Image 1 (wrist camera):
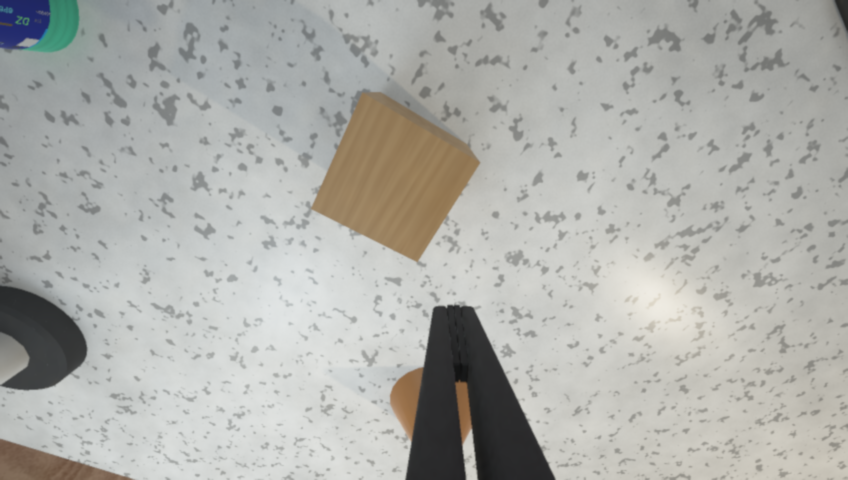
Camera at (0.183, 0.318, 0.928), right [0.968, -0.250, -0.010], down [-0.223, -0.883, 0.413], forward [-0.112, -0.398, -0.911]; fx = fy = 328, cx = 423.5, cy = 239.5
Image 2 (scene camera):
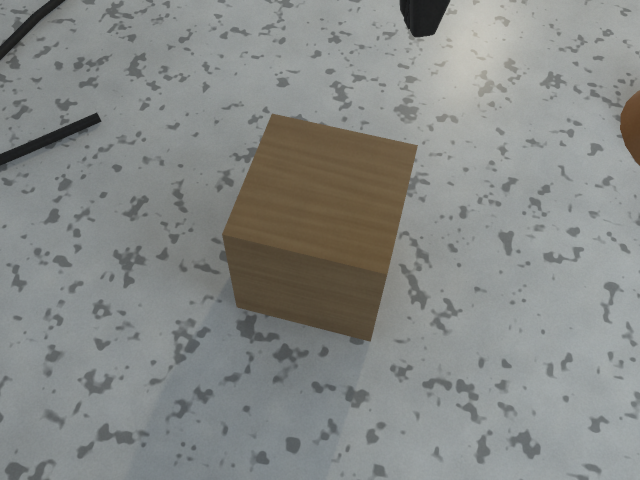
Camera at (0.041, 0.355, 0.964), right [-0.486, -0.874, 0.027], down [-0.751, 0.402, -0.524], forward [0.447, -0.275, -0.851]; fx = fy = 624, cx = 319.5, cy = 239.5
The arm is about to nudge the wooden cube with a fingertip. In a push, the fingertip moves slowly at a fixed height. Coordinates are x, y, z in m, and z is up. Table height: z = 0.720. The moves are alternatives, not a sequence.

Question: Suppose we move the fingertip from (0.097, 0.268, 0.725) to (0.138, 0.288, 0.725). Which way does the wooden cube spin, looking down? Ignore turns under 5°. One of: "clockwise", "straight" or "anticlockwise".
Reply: clockwise

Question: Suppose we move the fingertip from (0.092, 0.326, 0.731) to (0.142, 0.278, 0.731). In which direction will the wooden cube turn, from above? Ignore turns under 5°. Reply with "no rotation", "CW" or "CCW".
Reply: CCW

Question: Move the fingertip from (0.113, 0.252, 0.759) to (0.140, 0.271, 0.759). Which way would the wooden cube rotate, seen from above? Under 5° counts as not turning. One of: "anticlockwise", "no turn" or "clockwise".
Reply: no turn

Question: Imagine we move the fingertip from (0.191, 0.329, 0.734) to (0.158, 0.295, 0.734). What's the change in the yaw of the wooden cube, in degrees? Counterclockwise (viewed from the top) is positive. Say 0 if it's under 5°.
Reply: 24

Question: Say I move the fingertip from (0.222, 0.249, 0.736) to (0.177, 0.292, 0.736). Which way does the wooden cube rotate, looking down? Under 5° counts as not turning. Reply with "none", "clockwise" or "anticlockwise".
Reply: anticlockwise

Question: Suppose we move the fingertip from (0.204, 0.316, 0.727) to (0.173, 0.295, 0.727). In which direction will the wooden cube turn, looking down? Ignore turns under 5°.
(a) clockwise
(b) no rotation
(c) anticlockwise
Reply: b
